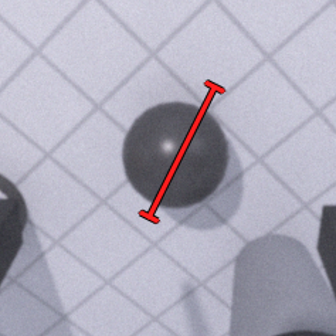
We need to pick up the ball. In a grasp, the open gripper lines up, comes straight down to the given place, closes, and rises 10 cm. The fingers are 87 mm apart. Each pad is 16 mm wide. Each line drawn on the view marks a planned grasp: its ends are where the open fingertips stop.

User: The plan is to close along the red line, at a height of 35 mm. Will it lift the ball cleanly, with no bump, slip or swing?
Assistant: Yes.
